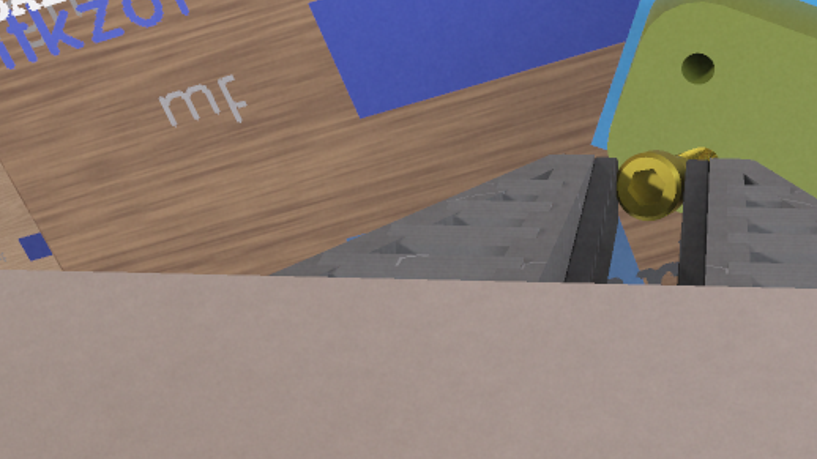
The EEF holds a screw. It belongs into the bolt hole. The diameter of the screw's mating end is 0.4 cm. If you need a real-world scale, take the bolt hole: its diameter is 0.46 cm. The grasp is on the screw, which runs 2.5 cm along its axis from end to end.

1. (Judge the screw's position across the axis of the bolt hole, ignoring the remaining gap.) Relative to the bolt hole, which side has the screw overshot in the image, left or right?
Right

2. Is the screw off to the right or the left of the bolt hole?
It's off to the right.

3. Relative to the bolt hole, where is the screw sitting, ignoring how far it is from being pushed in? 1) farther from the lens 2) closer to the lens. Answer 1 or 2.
2

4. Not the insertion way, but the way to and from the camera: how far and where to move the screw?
2.0 mm farther from the camera

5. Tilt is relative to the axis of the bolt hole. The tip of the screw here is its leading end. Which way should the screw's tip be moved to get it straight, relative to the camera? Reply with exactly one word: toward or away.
toward

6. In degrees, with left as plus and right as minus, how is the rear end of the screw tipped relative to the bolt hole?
+11°

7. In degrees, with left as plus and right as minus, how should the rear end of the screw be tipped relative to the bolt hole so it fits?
-11°

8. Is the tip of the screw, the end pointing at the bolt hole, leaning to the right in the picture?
Yes
